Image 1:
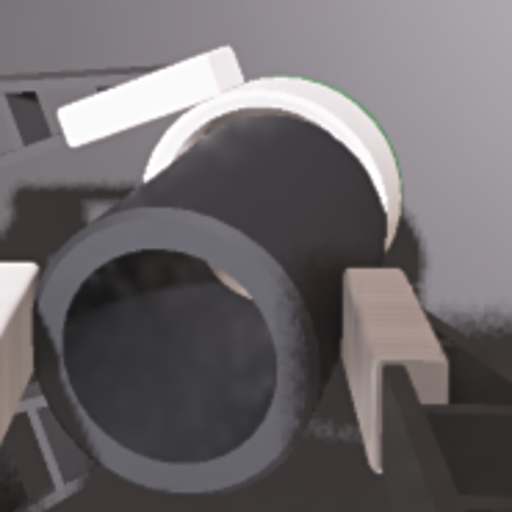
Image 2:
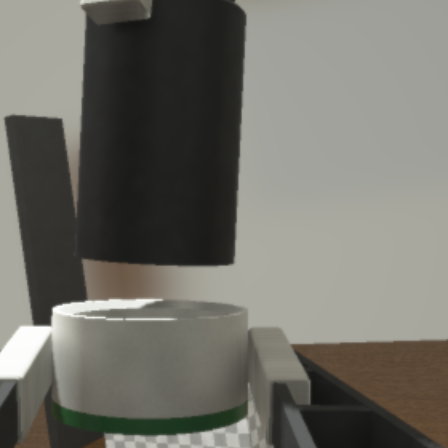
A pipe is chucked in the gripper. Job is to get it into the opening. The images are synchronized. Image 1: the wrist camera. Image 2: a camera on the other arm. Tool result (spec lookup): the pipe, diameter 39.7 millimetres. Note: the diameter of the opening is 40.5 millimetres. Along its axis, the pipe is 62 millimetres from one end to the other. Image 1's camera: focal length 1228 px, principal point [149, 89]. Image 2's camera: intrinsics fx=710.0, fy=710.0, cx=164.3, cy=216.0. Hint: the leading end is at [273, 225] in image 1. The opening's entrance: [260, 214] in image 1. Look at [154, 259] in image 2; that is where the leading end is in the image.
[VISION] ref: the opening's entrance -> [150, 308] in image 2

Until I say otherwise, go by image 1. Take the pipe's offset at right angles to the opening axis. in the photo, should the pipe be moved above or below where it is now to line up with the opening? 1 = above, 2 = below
2
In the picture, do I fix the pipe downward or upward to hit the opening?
Fix it downward in the picture.
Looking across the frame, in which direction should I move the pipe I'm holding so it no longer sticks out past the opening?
To the left.
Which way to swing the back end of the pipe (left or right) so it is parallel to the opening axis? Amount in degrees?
right, 1 degree
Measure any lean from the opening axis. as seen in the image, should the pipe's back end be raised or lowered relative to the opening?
it should be raised.
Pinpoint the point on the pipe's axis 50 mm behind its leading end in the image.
[192, 325]
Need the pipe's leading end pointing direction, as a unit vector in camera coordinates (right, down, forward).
[0.32, -0.17, 0.93]
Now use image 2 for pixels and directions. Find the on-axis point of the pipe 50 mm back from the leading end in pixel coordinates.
[164, 58]
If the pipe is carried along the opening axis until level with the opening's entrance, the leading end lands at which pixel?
[154, 306]
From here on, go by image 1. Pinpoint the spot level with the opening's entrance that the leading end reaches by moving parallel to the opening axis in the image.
[287, 211]
